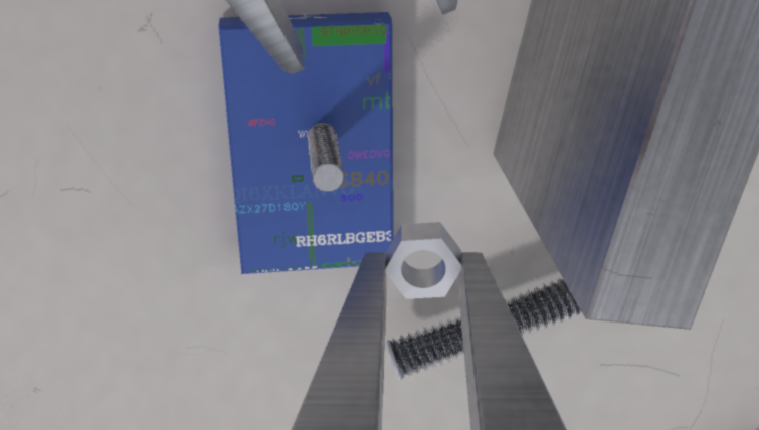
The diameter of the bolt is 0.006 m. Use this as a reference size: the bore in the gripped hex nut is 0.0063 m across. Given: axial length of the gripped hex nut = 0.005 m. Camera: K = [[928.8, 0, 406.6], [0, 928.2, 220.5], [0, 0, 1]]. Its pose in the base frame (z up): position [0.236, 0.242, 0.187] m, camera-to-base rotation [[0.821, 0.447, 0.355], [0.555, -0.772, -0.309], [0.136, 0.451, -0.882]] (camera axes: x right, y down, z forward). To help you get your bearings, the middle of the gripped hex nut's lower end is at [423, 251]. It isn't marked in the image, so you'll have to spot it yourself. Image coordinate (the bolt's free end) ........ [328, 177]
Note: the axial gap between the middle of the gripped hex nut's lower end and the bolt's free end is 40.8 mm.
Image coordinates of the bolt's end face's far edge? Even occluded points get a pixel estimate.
[331, 191]
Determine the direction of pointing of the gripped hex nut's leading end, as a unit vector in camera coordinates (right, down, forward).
[0.00, -0.48, 0.88]
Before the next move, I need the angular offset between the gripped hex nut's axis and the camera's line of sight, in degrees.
31
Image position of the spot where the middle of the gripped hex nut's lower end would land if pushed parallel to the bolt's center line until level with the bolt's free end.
[389, 144]
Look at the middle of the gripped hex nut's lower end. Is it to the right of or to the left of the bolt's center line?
right
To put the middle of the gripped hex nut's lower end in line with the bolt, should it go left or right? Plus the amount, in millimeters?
12.4 mm left
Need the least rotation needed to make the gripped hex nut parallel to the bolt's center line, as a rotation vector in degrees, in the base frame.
[-6, 6, 0]
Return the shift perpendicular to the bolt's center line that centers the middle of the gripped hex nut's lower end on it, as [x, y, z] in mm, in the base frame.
[-6.3, -11.4, 0.0]
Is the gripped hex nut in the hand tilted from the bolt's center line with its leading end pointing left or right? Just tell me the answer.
right
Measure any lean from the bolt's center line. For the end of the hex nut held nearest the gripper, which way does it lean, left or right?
left
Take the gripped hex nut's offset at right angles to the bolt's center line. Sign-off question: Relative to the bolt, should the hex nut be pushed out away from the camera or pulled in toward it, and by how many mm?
Out away from the camera, 3.7 mm
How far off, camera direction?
3.7 mm too close to the camera.
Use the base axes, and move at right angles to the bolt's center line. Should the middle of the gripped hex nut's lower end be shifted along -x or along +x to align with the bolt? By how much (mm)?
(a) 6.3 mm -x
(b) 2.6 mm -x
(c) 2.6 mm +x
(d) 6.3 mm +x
a
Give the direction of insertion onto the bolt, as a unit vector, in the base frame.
[0.00, 0.00, -1.00]
